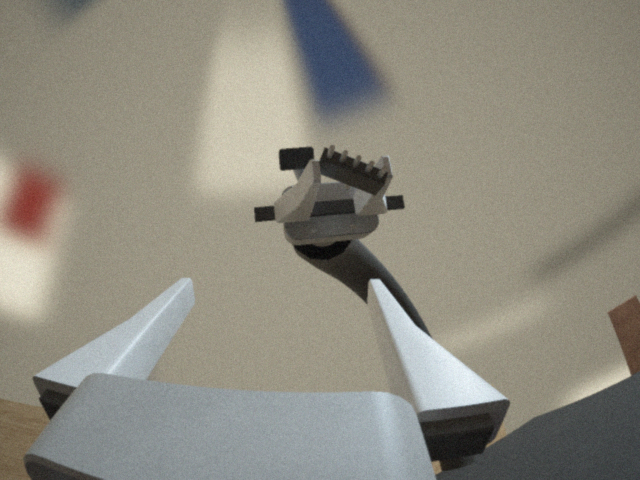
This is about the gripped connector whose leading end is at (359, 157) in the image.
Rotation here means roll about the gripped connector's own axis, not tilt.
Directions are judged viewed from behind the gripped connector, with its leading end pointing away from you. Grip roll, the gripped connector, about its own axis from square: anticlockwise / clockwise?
Anticlockwise
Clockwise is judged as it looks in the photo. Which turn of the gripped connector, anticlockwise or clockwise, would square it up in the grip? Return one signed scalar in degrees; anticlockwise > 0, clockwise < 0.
26
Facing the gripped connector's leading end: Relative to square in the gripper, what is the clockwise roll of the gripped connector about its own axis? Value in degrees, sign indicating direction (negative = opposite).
26
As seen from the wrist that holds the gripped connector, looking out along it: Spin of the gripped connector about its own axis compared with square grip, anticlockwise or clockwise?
Anticlockwise
